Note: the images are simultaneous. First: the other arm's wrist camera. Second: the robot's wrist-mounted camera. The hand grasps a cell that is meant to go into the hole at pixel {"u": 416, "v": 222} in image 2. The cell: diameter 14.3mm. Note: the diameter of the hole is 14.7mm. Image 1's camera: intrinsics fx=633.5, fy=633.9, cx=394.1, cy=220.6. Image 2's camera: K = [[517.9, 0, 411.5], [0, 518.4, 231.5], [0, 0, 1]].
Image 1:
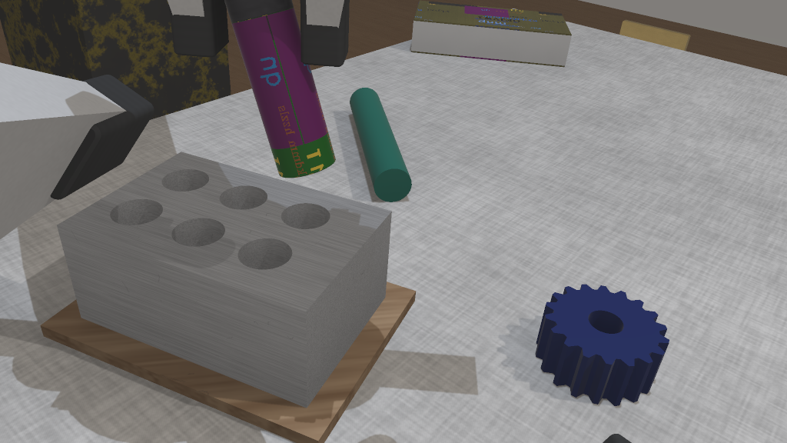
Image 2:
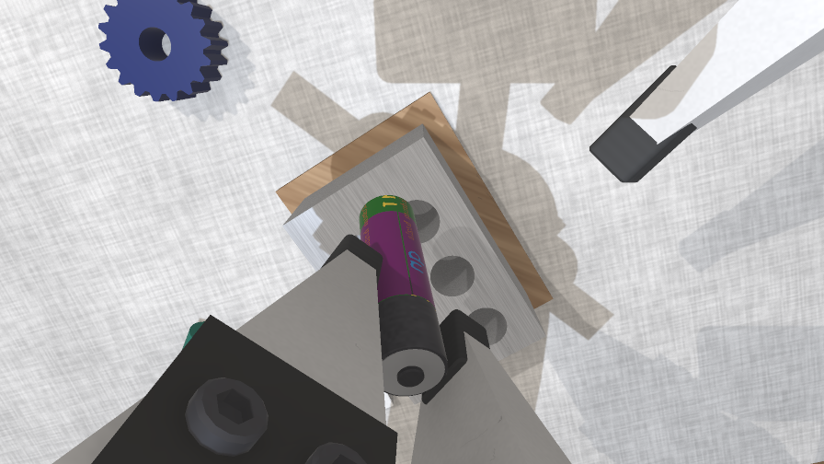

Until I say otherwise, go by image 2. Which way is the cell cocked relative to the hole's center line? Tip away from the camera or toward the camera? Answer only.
toward
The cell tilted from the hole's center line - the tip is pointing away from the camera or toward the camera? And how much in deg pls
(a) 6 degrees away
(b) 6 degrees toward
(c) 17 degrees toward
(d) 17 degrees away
c
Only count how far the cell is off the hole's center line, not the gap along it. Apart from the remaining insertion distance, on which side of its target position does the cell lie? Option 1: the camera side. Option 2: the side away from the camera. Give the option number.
1
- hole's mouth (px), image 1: [265, 253]
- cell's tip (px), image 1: [307, 168]
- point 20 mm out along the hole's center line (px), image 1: [261, 190]
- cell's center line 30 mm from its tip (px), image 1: [271, 44]
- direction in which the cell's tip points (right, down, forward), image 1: [0.23, 0.90, 0.37]
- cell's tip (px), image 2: [386, 217]
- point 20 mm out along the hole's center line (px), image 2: [416, 243]
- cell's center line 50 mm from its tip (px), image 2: [410, 373]
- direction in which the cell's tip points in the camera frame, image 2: [-0.12, -0.59, 0.80]
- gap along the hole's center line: 29 mm
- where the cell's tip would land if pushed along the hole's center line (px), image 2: [392, 190]
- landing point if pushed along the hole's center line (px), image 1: [308, 264]
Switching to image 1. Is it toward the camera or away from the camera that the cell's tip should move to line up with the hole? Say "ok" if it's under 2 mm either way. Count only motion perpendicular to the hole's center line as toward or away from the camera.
away
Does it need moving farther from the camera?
Yes.
